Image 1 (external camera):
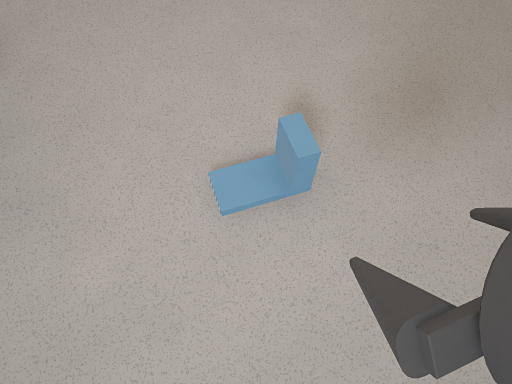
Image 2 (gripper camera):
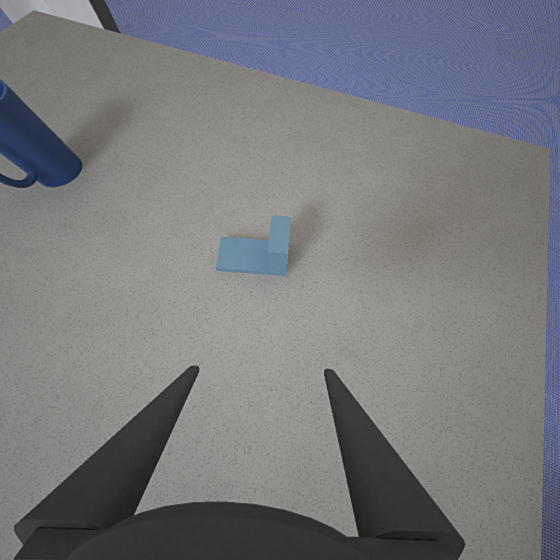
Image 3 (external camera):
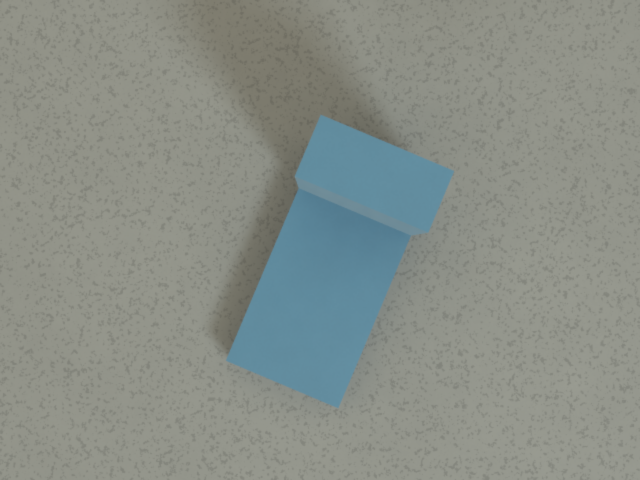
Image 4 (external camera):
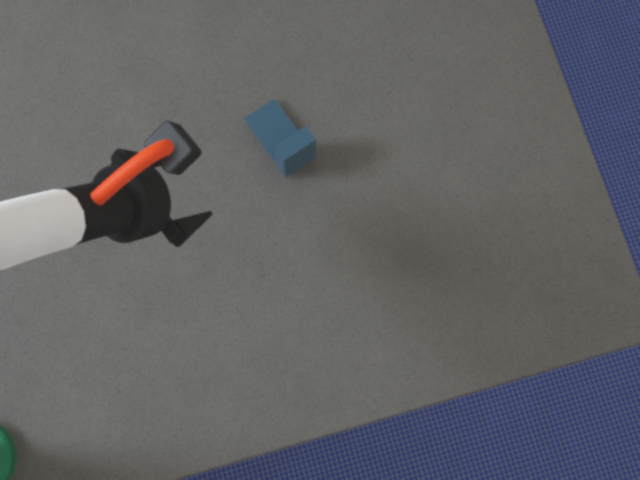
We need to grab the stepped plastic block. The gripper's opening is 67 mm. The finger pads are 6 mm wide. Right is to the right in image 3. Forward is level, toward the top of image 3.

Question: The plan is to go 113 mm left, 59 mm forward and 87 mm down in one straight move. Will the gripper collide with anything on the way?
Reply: No.
